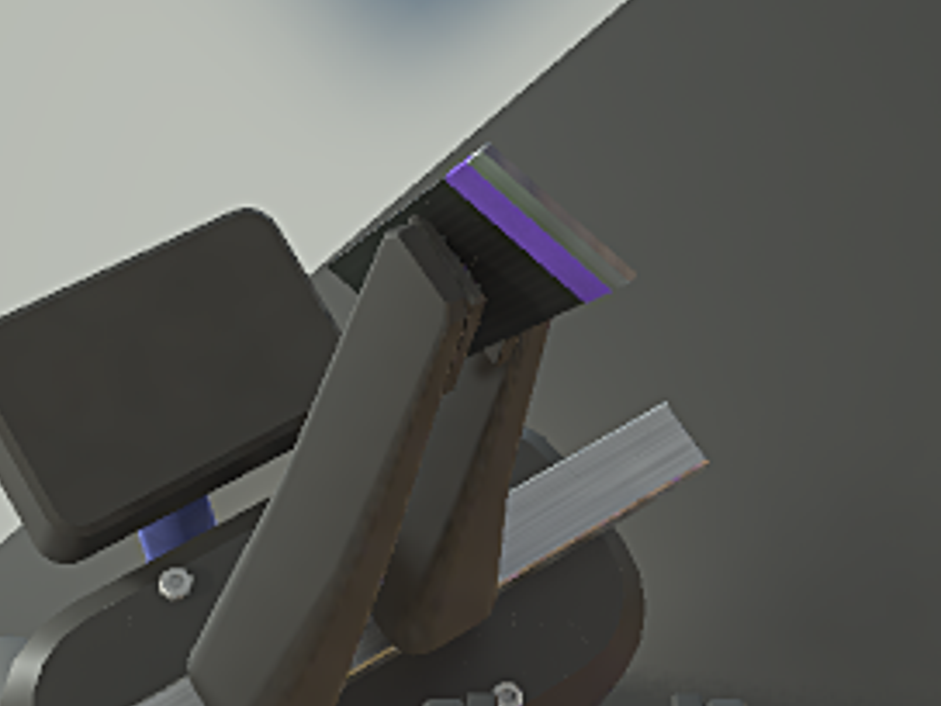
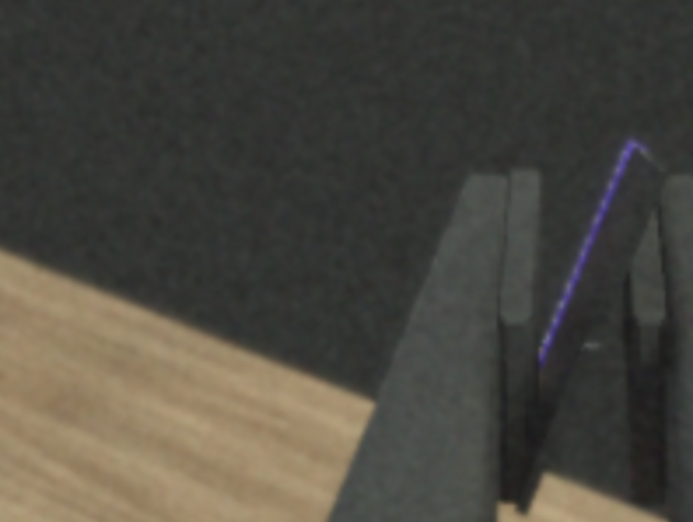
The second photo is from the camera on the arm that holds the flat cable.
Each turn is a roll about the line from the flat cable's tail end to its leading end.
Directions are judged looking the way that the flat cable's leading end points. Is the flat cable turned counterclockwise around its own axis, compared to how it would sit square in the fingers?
No
